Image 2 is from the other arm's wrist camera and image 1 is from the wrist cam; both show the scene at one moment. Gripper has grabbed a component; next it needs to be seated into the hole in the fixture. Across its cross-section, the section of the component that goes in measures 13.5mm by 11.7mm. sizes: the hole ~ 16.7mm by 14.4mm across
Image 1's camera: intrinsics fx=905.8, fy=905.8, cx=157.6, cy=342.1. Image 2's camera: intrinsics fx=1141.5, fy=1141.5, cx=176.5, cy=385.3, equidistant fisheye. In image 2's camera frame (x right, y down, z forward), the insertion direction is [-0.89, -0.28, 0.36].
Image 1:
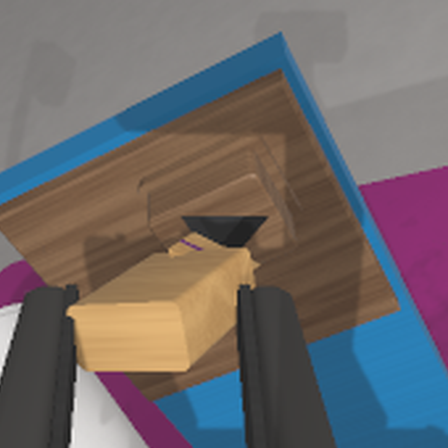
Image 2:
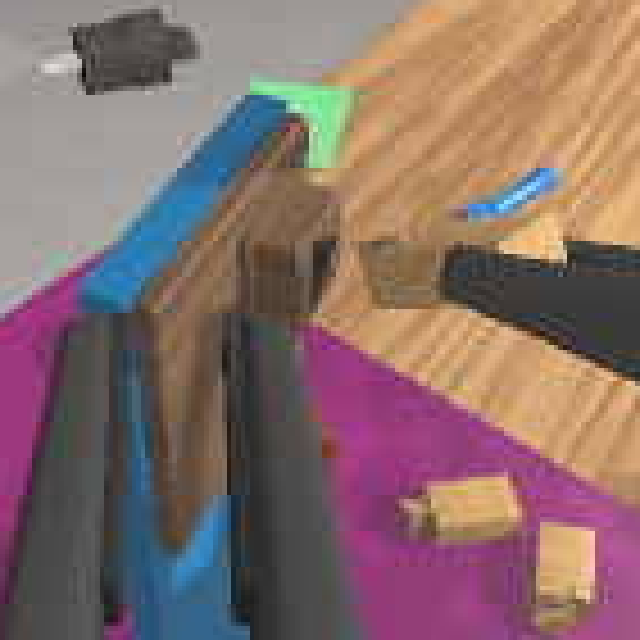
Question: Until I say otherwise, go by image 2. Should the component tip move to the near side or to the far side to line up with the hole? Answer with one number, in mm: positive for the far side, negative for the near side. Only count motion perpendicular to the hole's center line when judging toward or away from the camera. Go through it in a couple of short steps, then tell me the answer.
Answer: Image 2: leading end at (376, 267), hole at (321, 262)
Image 1: leading end at (220, 266), hole at (223, 236)
Let g be the gap along the axis, d the offset away from image 2's camera, and s the offset downward in image 2
s ≈ -1.7 mm
In image 2 it looks 10.2 mm out along the axis: 0.96 g + 0.28 d = 10.2
In image 1 it looks -0.8 mm across the axis (right is positive): 0.95 d - 0.3 s = -0.8
Solving: g = 11.0 mm, d = -1.4 mm
Answer: 1.4
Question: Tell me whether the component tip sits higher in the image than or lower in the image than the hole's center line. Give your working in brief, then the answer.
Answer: Leading end at (376, 267), hole at (321, 262)
Gap along the axis ≈ 11.0 mm
Pushed straight in, it lands at (322, 253)
Its miss has a component of 8.9 px toward the top of the picture
Scale that way ≈ 5.22 px/mm
Offset = 8.9 / 5.22 = 1.7 mm
Answer: higher
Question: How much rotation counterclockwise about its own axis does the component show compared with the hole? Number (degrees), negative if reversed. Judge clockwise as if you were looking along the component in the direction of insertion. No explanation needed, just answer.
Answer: -12
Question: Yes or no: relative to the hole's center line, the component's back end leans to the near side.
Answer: yes
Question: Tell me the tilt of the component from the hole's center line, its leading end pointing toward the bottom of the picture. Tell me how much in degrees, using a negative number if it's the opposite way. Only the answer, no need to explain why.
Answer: 14
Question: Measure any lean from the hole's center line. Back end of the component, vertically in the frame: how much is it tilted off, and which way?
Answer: 14°, up
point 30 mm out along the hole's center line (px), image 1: (232, 349)
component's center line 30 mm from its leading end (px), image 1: (145, 323)
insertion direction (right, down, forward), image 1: [0.00, -0.71, 0.70]
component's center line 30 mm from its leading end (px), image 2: (505, 258)
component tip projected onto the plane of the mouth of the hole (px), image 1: (218, 228)
